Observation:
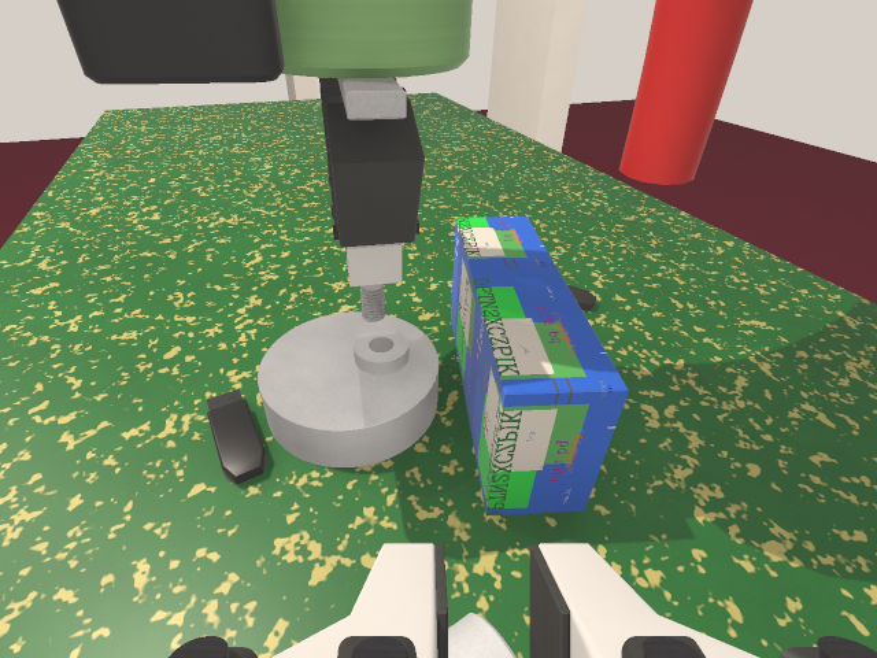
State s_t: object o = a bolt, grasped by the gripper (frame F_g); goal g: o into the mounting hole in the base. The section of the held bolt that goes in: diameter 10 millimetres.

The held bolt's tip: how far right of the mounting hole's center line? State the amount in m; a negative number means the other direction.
-0.0025
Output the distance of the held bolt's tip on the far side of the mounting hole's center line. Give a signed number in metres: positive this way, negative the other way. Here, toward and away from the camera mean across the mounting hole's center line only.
0.0019
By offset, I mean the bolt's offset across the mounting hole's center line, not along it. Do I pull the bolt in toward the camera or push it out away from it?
Pull it in toward the camera, 1.9 mm.
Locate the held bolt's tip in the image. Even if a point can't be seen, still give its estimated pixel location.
(373, 315)
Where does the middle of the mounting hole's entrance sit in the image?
(381, 344)
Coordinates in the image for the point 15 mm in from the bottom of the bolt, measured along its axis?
(372, 286)
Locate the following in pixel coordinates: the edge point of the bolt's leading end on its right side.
(385, 314)
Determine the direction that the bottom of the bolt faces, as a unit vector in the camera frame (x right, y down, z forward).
[-0.03, 0.78, 0.63]
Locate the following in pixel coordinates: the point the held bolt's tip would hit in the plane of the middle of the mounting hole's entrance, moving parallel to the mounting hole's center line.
(375, 342)
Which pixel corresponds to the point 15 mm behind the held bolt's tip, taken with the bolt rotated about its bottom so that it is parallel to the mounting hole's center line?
(371, 284)
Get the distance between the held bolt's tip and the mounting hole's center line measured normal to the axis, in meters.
0.0032 m
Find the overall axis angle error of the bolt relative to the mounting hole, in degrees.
3 degrees
